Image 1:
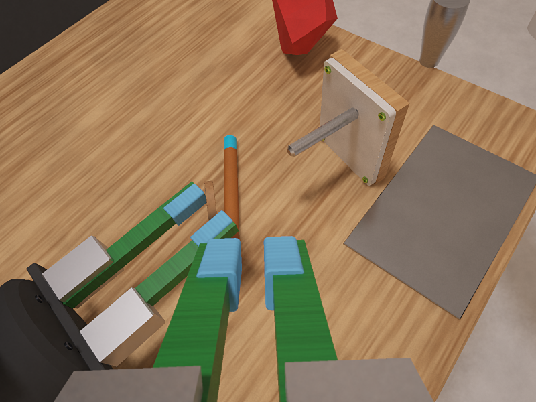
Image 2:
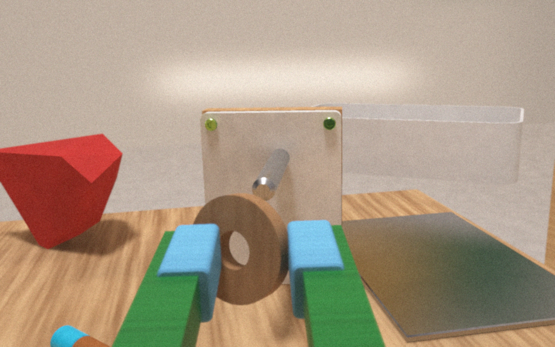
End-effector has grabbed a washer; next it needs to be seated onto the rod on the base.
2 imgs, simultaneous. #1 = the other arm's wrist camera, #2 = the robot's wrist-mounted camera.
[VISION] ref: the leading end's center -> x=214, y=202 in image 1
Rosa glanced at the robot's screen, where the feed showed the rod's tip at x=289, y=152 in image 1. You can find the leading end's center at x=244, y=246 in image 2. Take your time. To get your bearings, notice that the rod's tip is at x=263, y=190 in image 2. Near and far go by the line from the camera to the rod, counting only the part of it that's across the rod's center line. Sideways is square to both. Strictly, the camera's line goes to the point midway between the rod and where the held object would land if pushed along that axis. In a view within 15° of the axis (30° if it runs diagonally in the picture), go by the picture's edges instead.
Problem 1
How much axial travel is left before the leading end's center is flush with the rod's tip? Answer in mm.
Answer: 61.7 mm

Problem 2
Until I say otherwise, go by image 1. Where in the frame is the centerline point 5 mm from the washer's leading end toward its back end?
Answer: x=207, y=203

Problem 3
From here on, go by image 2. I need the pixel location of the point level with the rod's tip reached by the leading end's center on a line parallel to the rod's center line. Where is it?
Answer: x=274, y=184

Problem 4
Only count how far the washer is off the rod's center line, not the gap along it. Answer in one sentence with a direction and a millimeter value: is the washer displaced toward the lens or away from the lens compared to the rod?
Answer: It is displaced 4.0 mm toward the lens.

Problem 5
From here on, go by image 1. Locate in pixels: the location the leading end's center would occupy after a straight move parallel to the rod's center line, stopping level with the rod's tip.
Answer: x=292, y=154

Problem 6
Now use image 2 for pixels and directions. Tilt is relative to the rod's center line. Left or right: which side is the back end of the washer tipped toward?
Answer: Left

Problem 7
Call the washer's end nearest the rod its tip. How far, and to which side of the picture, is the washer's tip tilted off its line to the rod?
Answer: 25° to the right

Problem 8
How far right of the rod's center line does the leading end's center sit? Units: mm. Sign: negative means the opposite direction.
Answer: 2.6

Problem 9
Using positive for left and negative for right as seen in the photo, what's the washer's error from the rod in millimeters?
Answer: -2.6 mm

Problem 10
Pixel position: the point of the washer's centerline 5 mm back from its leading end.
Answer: x=233, y=250

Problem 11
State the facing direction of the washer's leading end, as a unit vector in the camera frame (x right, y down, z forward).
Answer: [0.51, -0.07, 0.85]

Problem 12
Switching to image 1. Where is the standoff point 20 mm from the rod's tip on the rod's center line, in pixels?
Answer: x=265, y=167

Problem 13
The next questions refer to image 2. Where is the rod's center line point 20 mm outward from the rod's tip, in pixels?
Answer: x=254, y=206
